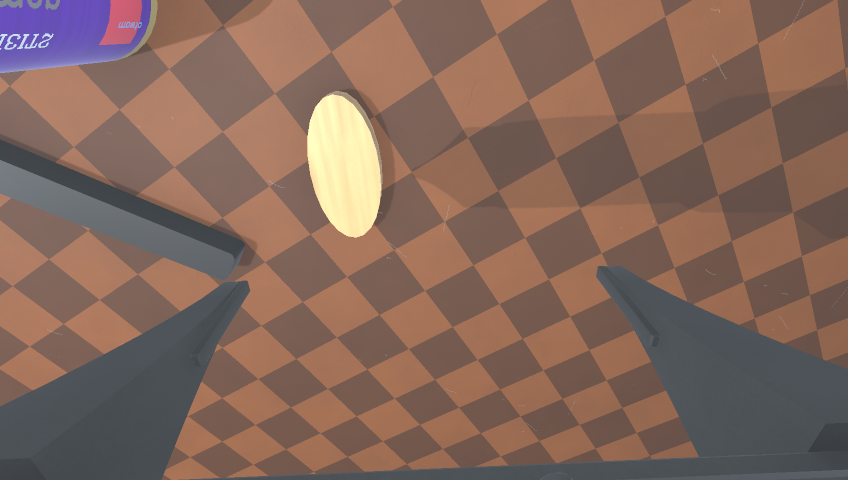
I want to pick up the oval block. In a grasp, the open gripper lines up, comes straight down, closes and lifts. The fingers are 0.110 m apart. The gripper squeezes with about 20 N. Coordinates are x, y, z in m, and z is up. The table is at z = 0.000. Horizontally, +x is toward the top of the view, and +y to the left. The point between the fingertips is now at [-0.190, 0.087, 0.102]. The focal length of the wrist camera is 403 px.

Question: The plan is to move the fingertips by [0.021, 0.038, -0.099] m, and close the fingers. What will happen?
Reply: It's held firmly, and lifts cleanly.

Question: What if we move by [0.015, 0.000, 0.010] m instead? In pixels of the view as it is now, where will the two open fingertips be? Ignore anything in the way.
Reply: [225, 259] and [619, 243]

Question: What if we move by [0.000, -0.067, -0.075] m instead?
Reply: [444, 195] and [670, 186]

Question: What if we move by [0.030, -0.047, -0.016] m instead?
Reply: [398, 177] and [741, 163]

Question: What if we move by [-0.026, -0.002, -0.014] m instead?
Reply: [282, 321] and [573, 309]

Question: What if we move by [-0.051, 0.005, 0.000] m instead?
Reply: [264, 398] and [557, 386]

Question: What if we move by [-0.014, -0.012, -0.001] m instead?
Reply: [295, 318] and [622, 304]

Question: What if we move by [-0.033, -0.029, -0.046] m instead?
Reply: [363, 287] and [604, 277]
